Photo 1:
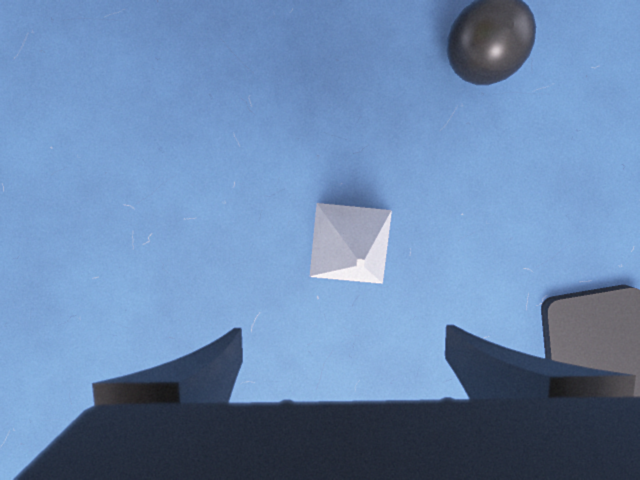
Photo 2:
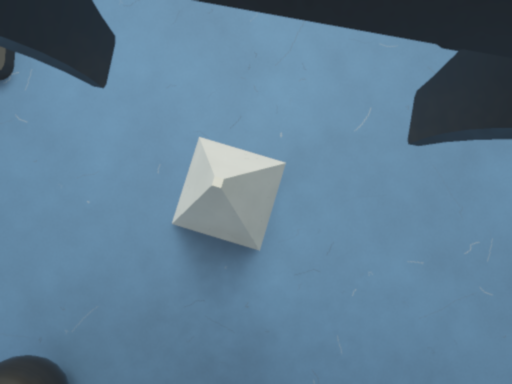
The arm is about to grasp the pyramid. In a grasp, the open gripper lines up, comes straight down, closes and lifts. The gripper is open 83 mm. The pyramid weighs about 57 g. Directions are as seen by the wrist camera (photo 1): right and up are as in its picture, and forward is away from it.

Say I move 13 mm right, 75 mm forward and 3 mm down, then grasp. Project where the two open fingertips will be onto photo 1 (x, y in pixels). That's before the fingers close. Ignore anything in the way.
[289, 315] and [426, 313]

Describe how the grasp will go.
The fingers miss it, and close on air.

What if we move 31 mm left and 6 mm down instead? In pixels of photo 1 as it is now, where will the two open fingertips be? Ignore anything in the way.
[167, 357] and [370, 354]

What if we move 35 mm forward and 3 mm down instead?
[256, 329] and [421, 327]

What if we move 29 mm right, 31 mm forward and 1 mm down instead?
[314, 327] and [482, 325]

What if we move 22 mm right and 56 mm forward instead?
[302, 316] and [451, 314]
